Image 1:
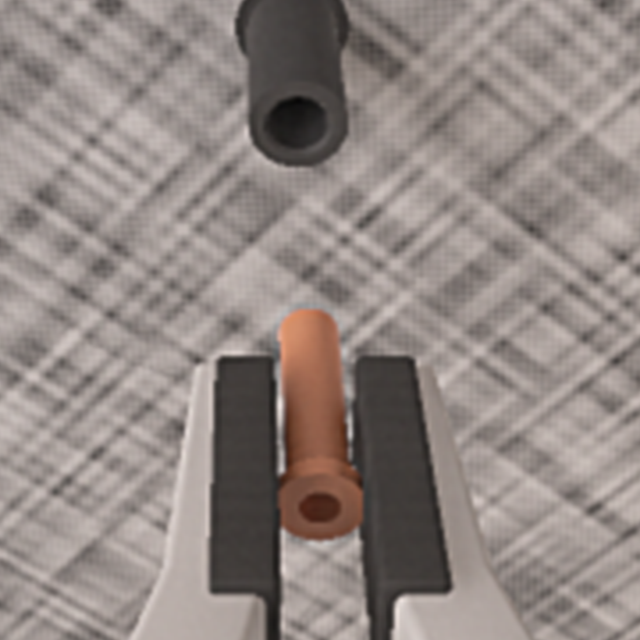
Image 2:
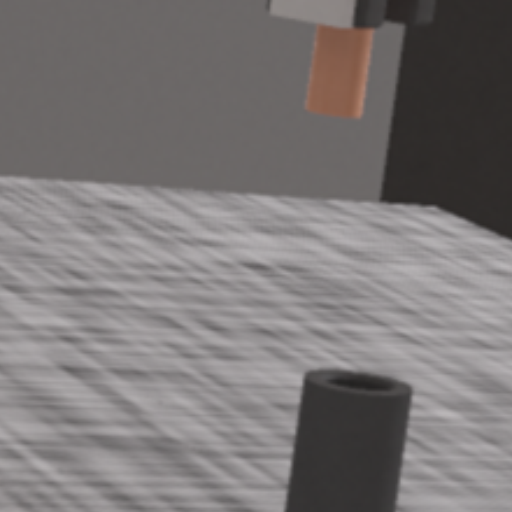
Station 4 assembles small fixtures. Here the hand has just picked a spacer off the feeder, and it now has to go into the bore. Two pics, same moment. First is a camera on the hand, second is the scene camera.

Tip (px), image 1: (309, 331)
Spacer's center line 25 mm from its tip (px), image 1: (319, 501)
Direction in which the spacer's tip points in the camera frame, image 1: [0.00, -0.46, 0.89]
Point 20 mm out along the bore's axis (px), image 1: (304, 212)
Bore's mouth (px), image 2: (358, 382)
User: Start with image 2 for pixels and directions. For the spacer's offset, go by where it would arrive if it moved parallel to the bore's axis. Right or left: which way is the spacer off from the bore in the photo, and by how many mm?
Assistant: Left, 8 mm
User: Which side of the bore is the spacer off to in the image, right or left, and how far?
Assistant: Left, 8 mm
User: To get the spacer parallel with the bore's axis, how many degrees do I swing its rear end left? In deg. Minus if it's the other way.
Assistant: 0
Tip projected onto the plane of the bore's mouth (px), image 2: (296, 368)
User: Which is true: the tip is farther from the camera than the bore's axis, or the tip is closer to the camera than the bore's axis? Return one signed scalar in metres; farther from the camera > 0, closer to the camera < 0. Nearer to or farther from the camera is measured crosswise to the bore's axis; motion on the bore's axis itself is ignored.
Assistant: 0.003
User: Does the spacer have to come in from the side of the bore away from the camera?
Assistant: Yes
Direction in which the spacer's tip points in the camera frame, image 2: [-0.15, 0.98, 0.10]
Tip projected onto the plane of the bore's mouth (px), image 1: (299, 177)
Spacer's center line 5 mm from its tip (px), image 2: (338, 72)
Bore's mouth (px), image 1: (298, 125)
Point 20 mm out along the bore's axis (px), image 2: (381, 220)
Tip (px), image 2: (333, 112)
